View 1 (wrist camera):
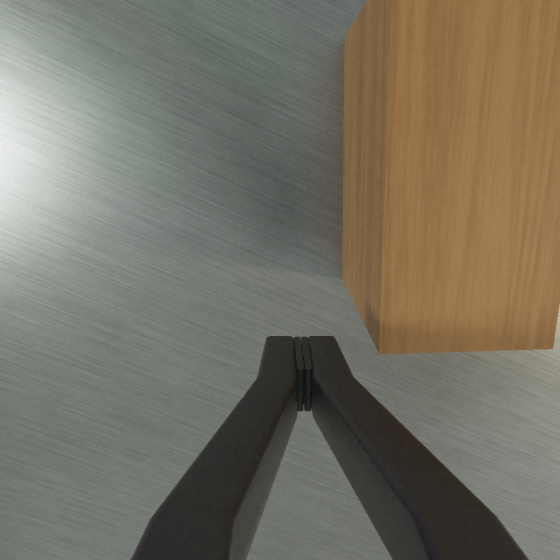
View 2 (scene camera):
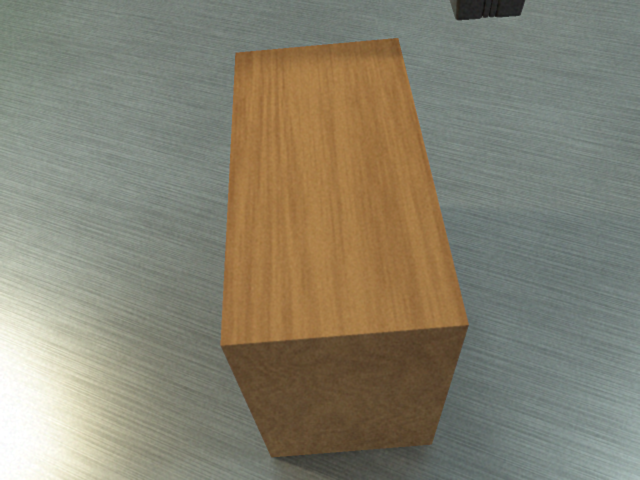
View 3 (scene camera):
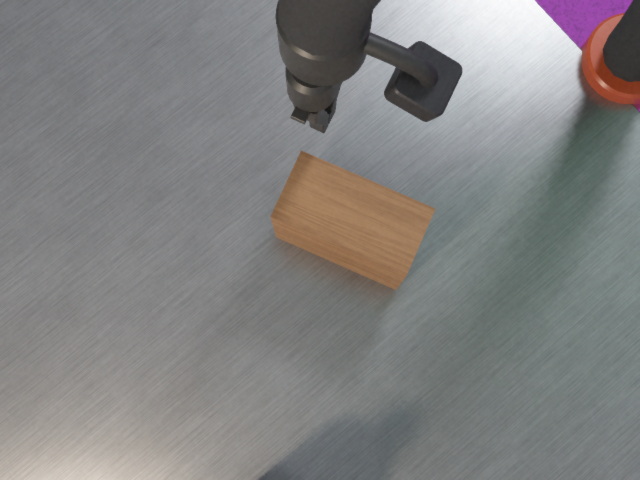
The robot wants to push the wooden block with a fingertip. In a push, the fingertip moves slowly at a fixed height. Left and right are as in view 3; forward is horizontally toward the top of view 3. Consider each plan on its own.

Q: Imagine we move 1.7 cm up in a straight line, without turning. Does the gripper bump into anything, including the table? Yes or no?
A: No

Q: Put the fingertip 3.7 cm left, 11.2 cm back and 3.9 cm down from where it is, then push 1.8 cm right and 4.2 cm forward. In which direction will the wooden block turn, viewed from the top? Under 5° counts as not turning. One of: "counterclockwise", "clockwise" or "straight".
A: clockwise

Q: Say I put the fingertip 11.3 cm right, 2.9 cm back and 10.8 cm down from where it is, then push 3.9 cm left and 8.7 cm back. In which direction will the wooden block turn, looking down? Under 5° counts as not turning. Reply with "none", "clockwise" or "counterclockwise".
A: clockwise

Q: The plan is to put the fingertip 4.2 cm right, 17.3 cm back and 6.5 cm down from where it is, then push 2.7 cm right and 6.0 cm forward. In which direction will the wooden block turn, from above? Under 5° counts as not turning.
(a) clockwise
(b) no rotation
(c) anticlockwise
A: c

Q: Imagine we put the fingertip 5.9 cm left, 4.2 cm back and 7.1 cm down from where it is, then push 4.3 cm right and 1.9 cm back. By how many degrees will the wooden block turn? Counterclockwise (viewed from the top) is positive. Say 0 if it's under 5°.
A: 0

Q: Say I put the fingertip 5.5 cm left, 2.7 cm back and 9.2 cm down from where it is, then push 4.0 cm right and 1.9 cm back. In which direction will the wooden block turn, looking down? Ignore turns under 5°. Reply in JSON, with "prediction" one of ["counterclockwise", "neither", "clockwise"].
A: {"prediction": "neither"}

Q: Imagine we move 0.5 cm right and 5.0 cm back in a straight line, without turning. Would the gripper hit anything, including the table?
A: No
